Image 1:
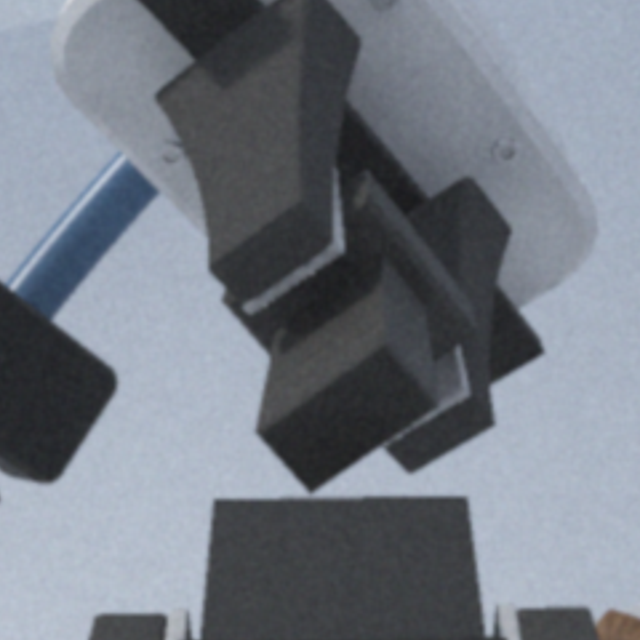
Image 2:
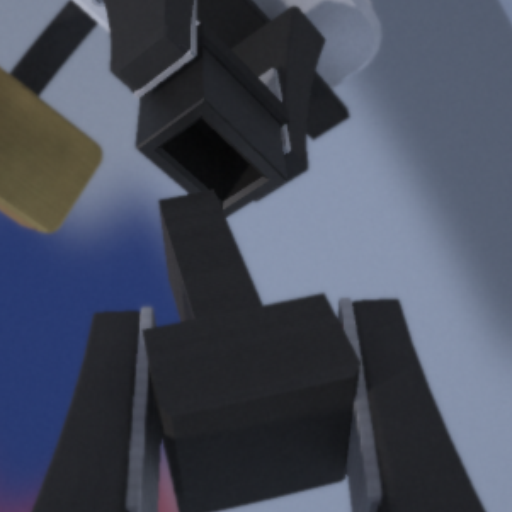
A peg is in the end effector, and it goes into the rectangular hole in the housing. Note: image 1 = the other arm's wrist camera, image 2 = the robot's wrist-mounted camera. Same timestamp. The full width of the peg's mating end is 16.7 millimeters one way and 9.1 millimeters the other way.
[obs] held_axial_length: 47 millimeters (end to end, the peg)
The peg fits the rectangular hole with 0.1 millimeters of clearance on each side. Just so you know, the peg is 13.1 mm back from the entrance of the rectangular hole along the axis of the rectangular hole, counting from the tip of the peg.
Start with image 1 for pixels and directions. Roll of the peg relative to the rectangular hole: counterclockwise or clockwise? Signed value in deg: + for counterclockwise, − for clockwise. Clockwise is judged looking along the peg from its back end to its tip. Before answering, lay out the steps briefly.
Across its tip, its midline runs from [282, 465] to [412, 374]
Matched to the rectangular hole, that would run from [264, 421] to [428, 421]
So it's rolled about 37° clockwise
So: -37
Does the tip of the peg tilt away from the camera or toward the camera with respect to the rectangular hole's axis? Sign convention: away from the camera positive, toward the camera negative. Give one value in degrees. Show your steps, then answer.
Tip at [346, 420]
30 mm back along its center line: [349, 322]
If it were straight, that would be at [342, 269]
The difference has a component of 49.9 px away from the camera
At about 6.82 px/mm, that's 49.9 / 6.82 = 7.3 mm
Its back end leans asin(7.3 / 30) = 14° that way, so its tip points toward the camera
So: -14
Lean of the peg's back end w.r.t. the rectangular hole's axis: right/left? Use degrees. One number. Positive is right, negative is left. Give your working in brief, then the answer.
Tip at [346, 420]
30 mm back along its center line: [349, 322]
If it were straight, that would be at [342, 269]
The difference has a component of 6.2 px right
At about 8.14 px/mm, that's 6.2 / 8.14 = 0.8 mm
Its back end leans asin(0.8 / 30) = 2° that way, so its tip points left
So: 2
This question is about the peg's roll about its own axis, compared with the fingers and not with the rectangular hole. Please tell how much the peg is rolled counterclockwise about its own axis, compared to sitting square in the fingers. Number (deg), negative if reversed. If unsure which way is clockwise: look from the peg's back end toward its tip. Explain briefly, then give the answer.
Across its tip, its midline runs from [282, 465] to [412, 374]
Square in the fingers, that would run from [282, 465] to [412, 374]
So it's rolled about 0°
So: 0
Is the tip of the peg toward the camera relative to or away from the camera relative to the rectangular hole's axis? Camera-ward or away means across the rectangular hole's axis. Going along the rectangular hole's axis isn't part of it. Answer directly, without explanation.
toward
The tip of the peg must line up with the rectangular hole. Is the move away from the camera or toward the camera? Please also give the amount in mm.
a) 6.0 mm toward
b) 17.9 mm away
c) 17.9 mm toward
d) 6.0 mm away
d
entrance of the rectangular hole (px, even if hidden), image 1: [341, 555]
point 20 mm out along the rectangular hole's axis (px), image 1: [339, 425]
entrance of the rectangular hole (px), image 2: [213, 165]
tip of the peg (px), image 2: [189, 234]
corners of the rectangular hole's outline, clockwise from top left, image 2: [161, 150], [201, 121], [263, 179], [223, 205]
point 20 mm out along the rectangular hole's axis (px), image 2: [215, 244]
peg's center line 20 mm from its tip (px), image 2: [216, 312]
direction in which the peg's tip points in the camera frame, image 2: [-0.21, -0.62, 0.76]
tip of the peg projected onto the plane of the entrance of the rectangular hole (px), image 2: [190, 184]
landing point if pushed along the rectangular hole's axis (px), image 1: [348, 508]
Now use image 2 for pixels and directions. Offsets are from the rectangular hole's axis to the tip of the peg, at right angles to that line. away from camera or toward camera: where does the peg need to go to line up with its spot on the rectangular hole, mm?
toward camera, 4.4 mm
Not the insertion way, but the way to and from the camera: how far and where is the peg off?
4.4 mm too far from the camera
